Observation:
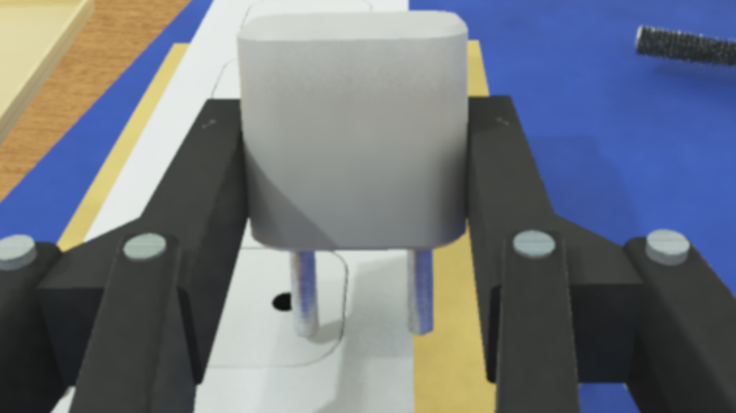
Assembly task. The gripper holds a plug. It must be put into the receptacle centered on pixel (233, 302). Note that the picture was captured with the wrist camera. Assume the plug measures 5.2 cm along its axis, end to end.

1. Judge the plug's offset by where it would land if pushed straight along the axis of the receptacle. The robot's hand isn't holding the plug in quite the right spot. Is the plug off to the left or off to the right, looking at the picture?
It's off to the right.
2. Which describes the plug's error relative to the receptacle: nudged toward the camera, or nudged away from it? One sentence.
It's nudged toward the camera.
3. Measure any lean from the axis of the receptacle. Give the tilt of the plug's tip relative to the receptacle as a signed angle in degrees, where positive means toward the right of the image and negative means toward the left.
-1.9°
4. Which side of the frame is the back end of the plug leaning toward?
Right
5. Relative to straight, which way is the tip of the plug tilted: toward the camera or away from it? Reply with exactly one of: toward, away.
toward
